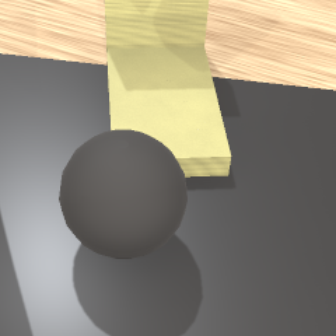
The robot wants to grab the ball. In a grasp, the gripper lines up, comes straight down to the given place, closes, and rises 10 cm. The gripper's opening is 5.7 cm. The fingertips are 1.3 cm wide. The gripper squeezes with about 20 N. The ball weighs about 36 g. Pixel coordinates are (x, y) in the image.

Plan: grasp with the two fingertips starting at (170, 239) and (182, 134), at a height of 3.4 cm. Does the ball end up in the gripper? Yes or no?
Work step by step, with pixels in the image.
Way in: clear.
The fingers overlap it by 1.0 cm from their tips.
They meet a corner or a slope.
That's too steep for friction to hold.
Answer: No
